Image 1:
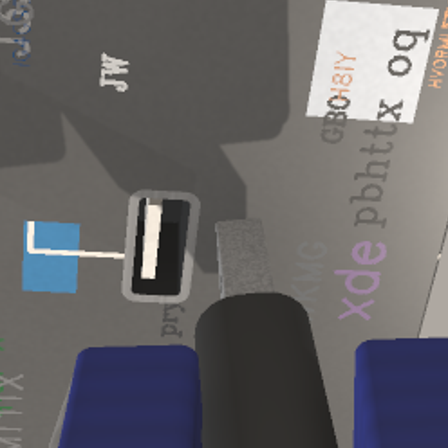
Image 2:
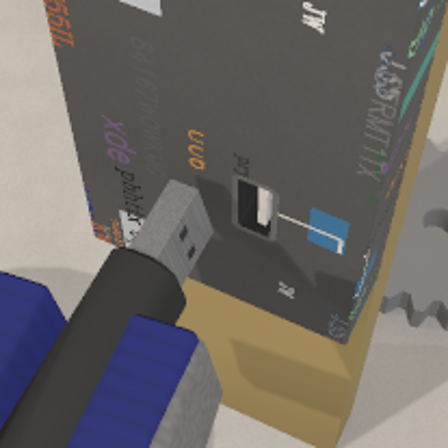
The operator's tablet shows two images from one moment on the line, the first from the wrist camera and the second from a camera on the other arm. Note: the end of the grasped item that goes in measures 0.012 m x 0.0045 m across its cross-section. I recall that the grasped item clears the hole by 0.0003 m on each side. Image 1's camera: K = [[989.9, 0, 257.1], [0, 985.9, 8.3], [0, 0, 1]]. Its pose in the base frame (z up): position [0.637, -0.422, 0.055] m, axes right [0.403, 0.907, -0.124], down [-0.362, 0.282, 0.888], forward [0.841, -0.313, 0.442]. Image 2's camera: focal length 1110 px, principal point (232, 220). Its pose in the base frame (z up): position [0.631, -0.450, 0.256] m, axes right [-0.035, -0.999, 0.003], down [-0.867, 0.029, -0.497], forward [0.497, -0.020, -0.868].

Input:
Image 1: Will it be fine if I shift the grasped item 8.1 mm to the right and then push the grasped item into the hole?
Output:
No. That move goes the wrong way. Tilt the grasped item's tail end 2° to the left and 4° away from the viewer, pivoting on its tip. Roll it 9° clockwise, as seen from its tail end. Shift the grasped item 8.1 mm to the left. Then push it straight in.
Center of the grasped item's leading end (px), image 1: (241, 267)
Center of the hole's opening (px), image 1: (160, 248)
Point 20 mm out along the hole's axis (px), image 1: (154, 406)
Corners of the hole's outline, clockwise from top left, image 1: (139, 197), (191, 200), (179, 296), (130, 293)
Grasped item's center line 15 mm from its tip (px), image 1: (256, 376)
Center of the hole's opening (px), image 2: (254, 209)
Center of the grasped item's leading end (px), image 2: (193, 204)
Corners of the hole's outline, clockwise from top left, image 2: (238, 178), (272, 192), (269, 238), (237, 224)
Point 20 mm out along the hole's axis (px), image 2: (189, 327)
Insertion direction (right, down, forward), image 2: [0.43, -0.78, 0.45]
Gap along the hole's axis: 2.8 mm
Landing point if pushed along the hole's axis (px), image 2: (202, 189)
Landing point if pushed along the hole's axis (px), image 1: (239, 248)
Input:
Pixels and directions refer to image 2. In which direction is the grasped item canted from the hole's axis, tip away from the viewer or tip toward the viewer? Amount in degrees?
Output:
4° toward
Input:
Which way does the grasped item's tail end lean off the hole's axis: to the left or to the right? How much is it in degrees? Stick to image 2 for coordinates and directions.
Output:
1° left
